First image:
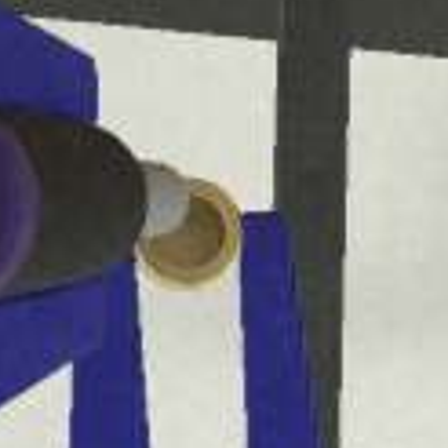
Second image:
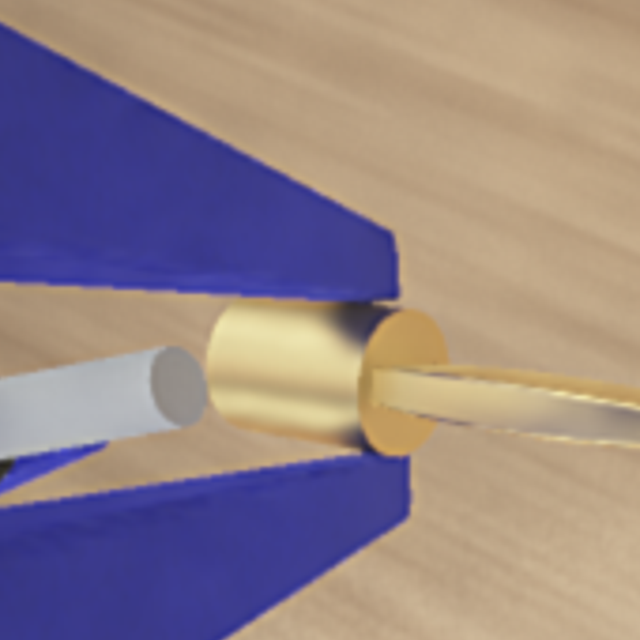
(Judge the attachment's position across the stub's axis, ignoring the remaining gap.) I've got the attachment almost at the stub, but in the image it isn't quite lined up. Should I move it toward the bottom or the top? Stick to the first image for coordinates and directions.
top

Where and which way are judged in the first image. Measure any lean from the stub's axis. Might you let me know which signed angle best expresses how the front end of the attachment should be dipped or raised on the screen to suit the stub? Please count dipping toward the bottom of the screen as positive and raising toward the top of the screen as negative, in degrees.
+5°

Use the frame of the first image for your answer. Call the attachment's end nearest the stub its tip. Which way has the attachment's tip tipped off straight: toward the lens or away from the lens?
Toward the lens, by 16°.

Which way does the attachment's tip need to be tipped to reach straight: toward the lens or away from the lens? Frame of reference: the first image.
Away from the lens, by 16°.

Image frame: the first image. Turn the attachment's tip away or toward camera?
away
